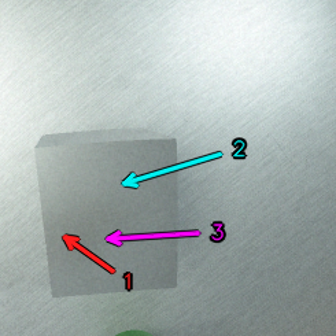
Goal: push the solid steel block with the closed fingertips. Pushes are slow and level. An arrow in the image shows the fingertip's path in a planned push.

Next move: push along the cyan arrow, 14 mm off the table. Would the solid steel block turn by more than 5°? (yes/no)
no
